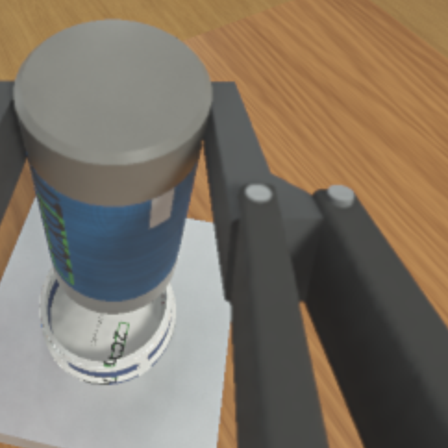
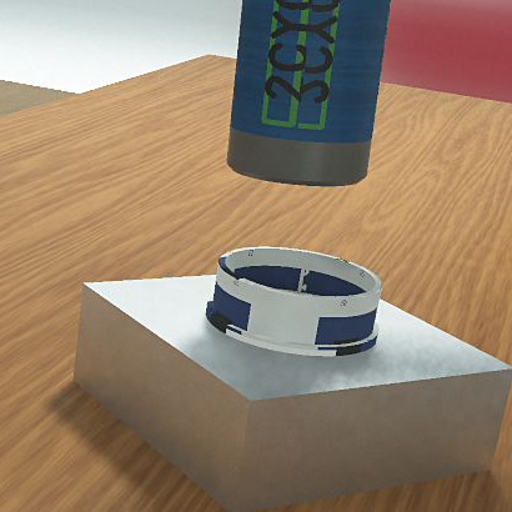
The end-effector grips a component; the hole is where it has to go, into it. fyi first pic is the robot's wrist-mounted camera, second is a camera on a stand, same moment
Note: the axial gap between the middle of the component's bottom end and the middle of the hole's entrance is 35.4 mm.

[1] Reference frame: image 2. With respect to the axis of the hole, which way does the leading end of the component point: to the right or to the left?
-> right

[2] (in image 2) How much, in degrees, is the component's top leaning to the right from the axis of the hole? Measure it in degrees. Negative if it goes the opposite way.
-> -3

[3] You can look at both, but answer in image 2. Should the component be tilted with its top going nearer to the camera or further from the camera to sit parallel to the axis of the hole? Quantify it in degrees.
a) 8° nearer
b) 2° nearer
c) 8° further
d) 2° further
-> b
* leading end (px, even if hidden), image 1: (115, 253)
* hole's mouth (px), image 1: (106, 296)
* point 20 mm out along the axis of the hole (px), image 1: (102, 278)
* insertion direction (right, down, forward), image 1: [0.00, 0.64, 0.77]
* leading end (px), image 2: (295, 173)
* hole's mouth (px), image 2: (299, 271)
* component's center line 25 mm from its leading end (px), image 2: (303, 103)
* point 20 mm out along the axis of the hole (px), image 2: (308, 218)
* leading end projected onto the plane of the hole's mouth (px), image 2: (280, 267)
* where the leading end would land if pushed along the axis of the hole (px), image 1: (120, 287)

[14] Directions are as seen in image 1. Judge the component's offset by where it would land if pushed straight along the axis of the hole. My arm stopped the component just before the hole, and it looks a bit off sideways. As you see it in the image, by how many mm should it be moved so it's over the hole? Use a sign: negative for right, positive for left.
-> +7 mm
